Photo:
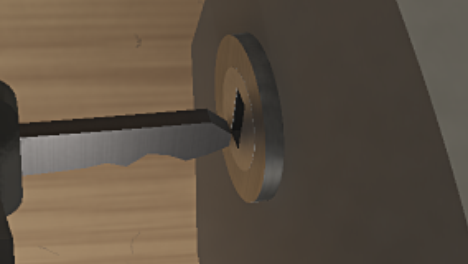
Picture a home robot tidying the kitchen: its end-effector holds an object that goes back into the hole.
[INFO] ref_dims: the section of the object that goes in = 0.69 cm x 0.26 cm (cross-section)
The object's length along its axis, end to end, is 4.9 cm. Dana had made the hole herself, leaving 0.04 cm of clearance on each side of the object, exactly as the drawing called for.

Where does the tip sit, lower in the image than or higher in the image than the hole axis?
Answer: Lower
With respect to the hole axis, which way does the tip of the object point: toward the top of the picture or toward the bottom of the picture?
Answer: Down
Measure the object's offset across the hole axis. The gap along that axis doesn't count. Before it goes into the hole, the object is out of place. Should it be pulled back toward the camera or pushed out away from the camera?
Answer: Pulled back
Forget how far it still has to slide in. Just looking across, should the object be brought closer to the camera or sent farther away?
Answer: closer
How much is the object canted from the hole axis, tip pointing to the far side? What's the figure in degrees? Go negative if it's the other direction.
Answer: +1
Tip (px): [227, 133]
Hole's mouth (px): [238, 119]
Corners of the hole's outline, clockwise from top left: [237, 87], [245, 105], [238, 150], [231, 131]
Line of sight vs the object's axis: 74°
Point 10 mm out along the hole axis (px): [159, 130]
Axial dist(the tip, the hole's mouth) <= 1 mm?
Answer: Yes
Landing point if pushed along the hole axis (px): [229, 132]
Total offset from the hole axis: 5.1 mm
